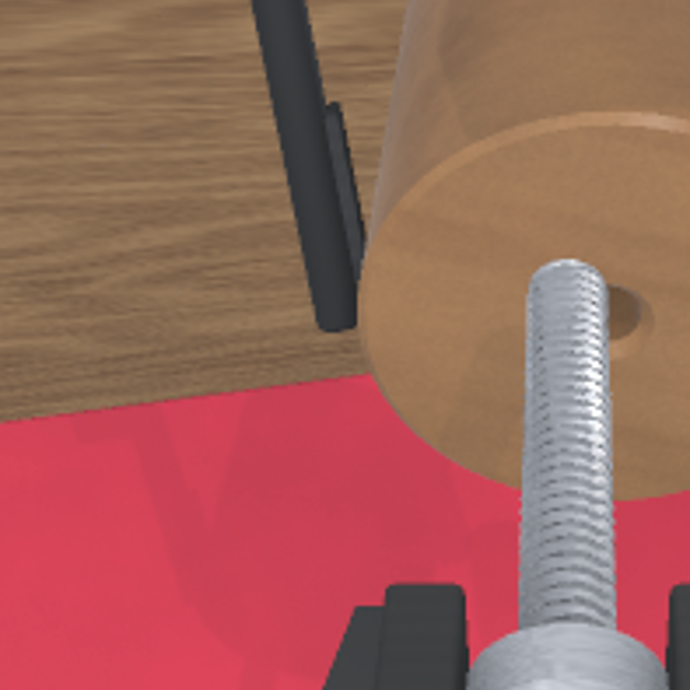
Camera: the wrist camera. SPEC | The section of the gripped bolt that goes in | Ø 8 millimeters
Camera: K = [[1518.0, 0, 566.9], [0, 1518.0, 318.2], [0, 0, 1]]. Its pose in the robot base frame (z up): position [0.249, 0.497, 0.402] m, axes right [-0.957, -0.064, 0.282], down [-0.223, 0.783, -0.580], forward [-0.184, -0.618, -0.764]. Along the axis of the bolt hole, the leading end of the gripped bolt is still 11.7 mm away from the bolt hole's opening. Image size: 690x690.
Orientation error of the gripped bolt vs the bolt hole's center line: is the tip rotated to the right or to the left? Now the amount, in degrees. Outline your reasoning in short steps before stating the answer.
Tip at (567, 288)
30 mm back along its center line: (567, 509)
If it were straight, that would be at (567, 509)
The difference has a component of 0.0 px to the right
At about 11.85 px/mm, that's 0.0 / 11.85 = 0.0 mm
Its tail end leans asin(0.0 / 30) = 0° that way
Answer: 0°
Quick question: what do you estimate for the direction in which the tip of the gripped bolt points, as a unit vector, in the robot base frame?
[0.00, -0.98, -0.22]
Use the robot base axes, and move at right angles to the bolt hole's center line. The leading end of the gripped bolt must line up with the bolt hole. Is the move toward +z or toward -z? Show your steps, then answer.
Move to the right ≈ 3.9 mm, along [-0.95, -0.07, 0.30]
Move further from the camera ≈ 14.2 mm, along [-0.31, 0.21, -0.93]
z: 3.9 × 0.3 + 14.2 × -0.93 = -12.0 mm
Answer: -z
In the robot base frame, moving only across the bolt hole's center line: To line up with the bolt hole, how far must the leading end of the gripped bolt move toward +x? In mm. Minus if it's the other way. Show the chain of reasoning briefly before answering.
Move to the right ≈ 3.9 mm, along [-0.95, -0.07, 0.30]
Move further from the camera ≈ 14.2 mm, along [-0.31, 0.21, -0.93]
x: 3.9 × -0.95 + 14.2 × -0.31 = -8.1 mm
Answer: -8.1
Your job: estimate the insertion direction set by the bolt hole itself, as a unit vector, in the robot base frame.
[0.00, -0.98, -0.22]
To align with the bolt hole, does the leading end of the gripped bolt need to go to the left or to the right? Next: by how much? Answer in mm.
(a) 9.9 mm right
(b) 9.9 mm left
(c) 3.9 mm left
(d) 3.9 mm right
d
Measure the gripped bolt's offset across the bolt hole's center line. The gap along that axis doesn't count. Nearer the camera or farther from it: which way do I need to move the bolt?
Farther from it.
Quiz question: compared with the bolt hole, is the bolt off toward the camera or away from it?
Toward it
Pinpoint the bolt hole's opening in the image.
(604, 322)
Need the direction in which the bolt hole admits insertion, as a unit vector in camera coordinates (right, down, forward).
[0.00, -0.64, 0.77]
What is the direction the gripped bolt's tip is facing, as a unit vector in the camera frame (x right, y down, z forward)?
[0.00, -0.64, 0.77]
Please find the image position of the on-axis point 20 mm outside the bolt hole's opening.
(608, 448)
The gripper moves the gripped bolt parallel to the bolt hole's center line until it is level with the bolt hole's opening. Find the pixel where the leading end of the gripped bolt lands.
(567, 219)
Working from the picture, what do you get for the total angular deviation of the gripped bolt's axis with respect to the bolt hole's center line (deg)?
0°
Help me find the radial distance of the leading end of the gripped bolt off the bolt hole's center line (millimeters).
14.7 mm
